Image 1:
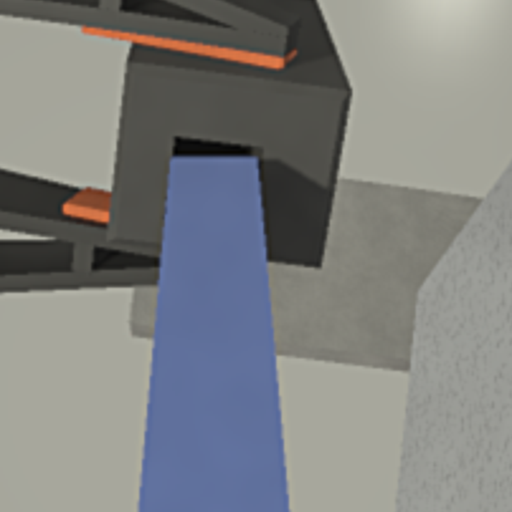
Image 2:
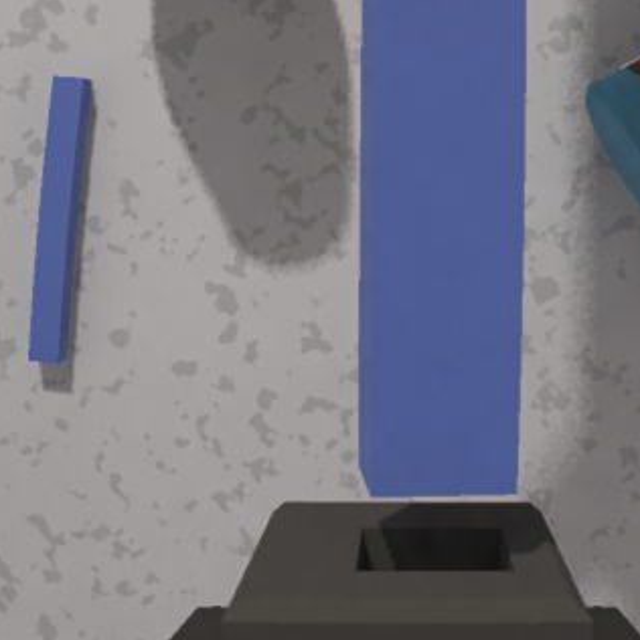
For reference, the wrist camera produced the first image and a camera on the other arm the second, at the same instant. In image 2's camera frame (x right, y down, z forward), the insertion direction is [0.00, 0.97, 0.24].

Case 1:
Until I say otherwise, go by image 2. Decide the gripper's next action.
Roll the held piece 7.3° clockwise, as seen from its back end. Then slide it straight in.
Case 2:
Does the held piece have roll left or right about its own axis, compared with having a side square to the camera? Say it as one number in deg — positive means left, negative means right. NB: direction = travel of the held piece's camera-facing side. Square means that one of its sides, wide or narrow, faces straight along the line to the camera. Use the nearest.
-8.9
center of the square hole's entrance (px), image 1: [213, 183]
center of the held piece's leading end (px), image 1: [213, 197]
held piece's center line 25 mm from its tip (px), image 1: [213, 287]
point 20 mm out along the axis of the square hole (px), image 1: [212, 247]
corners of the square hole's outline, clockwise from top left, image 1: [174, 136], [264, 147], [251, 230], [163, 219]
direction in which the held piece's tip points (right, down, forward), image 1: [0.01, -0.47, 0.88]
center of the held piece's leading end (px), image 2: [433, 479]
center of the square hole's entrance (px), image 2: [433, 548]
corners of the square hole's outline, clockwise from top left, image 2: [361, 528], [501, 528], [514, 570], [355, 571]
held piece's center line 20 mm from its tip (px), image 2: [437, 180]
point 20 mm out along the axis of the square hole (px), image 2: [434, 253]
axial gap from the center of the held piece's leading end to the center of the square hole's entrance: 4.8 mm
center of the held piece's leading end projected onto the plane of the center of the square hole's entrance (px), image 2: [433, 548]
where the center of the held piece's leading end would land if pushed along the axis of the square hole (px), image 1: [213, 183]
